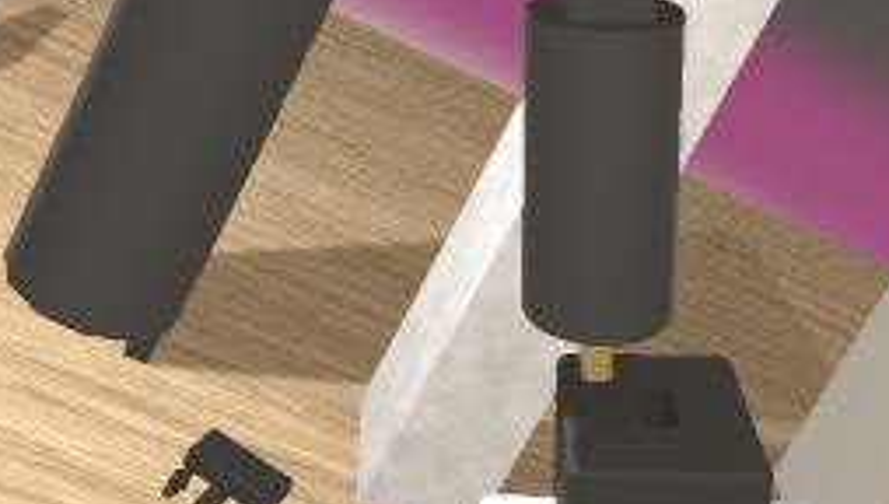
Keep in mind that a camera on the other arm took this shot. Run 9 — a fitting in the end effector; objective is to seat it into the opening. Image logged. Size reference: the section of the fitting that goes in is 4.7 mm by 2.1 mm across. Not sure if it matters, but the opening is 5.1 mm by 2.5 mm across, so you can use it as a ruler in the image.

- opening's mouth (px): [657, 408]
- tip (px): [595, 365]
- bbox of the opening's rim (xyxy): [636, 388, 678, 428]
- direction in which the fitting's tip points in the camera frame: [-0.01, 0.97, 0.22]
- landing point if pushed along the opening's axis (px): [594, 386]
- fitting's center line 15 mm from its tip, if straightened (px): [603, 165]

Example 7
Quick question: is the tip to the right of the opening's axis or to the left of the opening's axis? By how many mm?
4 mm left

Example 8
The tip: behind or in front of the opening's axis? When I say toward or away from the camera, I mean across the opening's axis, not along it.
behind

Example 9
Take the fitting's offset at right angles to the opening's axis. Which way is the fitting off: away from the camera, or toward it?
away

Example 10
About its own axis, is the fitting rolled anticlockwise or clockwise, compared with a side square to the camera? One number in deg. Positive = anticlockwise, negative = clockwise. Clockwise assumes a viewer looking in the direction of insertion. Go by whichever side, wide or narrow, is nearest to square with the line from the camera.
7
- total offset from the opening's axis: 5 mm
